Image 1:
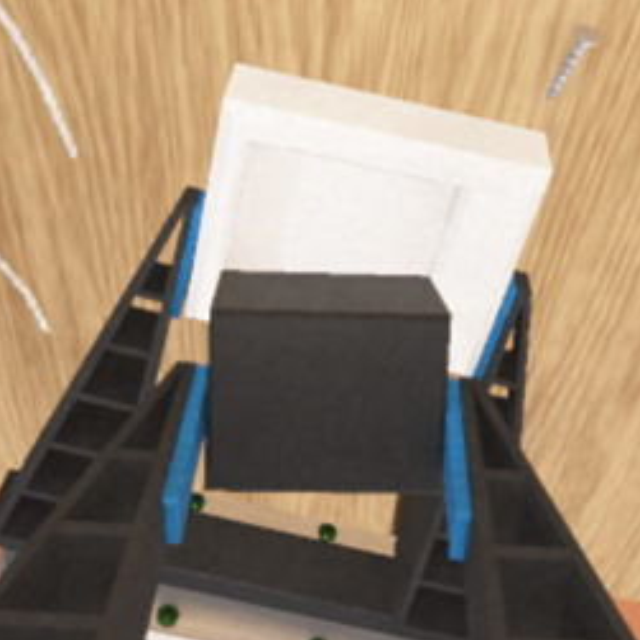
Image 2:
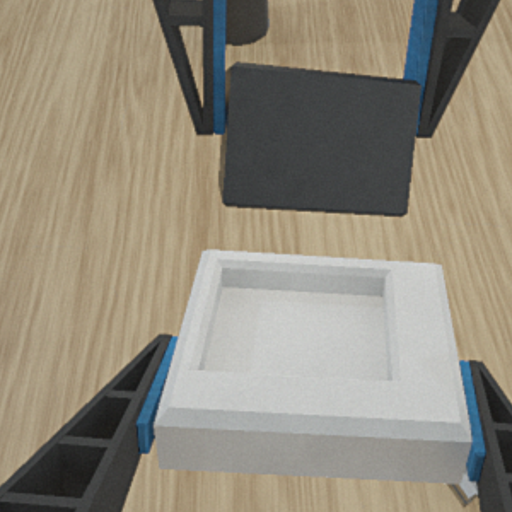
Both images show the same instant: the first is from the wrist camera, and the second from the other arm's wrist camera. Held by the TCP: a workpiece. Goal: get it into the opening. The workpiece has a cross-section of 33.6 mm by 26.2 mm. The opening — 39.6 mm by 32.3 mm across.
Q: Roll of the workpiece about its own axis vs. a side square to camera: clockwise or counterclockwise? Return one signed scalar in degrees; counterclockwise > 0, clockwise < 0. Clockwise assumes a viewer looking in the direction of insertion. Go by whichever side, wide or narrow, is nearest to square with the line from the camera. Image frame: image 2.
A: +10
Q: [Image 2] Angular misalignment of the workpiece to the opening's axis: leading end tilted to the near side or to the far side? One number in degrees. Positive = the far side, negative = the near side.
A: -26
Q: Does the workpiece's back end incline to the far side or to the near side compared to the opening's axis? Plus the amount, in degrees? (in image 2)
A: far side, 26°
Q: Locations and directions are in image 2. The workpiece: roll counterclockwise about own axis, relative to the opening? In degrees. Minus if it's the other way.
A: +10
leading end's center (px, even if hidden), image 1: (322, 349)
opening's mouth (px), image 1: (337, 238)
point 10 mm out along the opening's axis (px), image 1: (333, 272)
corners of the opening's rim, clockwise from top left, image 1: (248, 145), (462, 193), (418, 323), (221, 281)
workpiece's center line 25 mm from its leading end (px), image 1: (327, 405)
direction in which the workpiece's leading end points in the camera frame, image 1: [-0.07, -0.10, 0.99]
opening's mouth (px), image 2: (300, 314)
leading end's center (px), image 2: (306, 201)
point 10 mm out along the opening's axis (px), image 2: (302, 280)
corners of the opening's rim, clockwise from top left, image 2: (222, 263), (386, 273), (393, 376), (197, 365)
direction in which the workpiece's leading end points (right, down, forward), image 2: [-0.09, 0.99, 0.14]
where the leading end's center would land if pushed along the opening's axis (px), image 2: (300, 314)
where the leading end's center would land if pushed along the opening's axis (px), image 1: (337, 238)
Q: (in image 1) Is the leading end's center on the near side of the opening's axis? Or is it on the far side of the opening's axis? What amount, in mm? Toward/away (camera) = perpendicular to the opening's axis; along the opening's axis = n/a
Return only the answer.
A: near side, 0.2 mm
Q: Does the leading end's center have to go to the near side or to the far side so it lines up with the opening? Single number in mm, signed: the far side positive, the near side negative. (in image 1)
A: +0.2
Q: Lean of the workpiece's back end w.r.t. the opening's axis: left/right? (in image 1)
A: right
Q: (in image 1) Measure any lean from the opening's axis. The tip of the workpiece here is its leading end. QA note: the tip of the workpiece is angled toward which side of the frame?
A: Left
